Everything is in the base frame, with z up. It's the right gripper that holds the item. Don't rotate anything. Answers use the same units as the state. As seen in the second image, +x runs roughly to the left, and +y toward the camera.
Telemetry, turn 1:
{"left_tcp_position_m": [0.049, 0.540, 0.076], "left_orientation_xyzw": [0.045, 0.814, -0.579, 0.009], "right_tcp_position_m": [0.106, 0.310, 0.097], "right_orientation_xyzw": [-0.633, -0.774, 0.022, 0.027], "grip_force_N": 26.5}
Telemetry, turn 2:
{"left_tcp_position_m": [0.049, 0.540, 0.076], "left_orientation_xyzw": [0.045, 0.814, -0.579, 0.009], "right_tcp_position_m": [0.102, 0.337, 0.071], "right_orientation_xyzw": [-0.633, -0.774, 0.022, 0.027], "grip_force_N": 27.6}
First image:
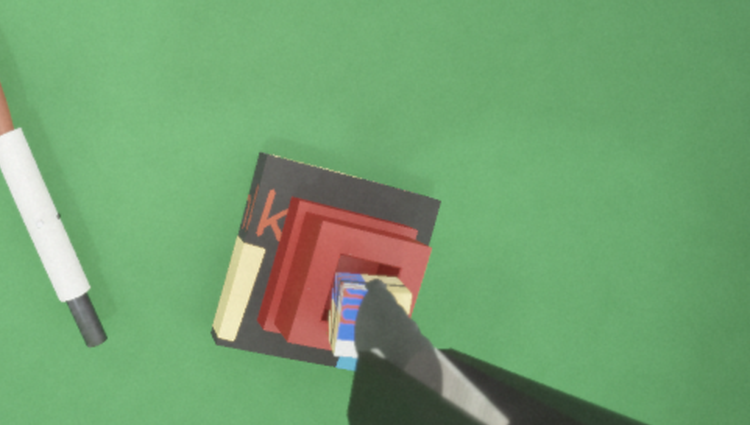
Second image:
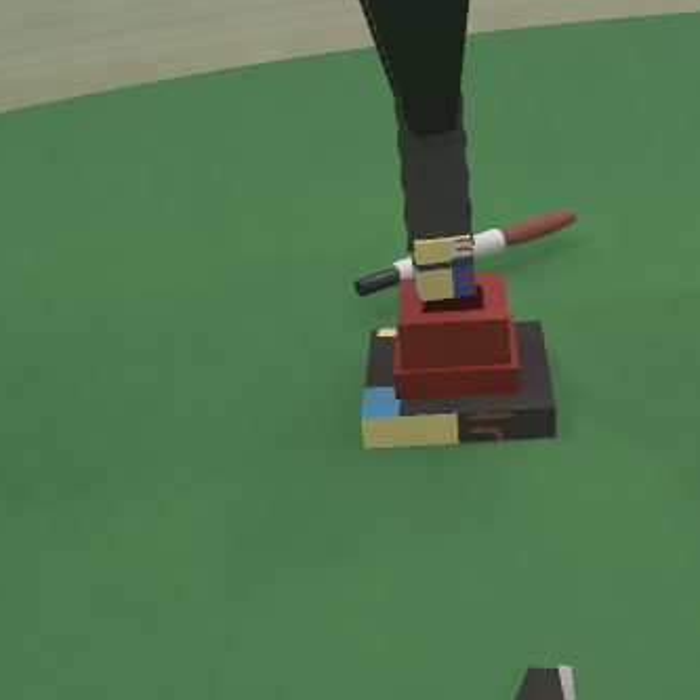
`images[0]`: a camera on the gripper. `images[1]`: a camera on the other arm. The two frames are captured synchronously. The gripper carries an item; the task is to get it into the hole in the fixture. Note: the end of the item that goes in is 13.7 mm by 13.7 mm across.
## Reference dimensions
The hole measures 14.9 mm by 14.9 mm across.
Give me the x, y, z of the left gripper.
[0.049, 0.540, 0.076]
